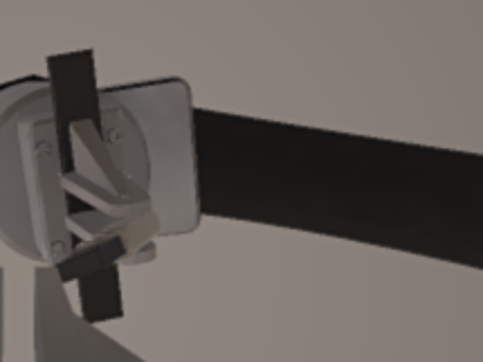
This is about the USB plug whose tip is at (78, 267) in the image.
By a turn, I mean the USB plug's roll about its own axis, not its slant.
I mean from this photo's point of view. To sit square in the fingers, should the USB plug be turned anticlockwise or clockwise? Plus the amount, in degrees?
20° clockwise

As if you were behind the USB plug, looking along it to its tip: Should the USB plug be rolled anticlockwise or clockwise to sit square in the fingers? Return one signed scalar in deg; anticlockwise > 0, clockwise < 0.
+20

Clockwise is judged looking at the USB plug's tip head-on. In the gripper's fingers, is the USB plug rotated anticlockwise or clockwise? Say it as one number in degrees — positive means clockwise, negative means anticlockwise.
-20
